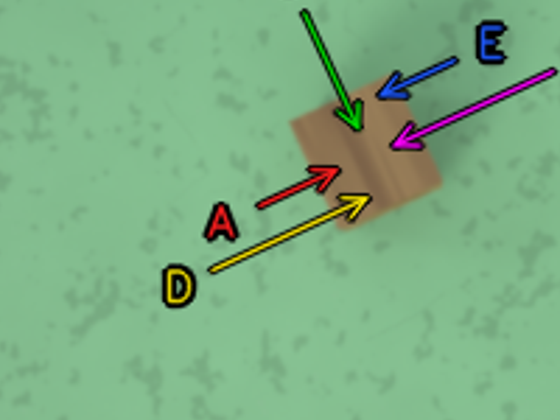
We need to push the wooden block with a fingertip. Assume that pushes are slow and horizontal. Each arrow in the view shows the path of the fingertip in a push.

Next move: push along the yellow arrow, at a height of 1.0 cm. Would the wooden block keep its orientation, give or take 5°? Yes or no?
No
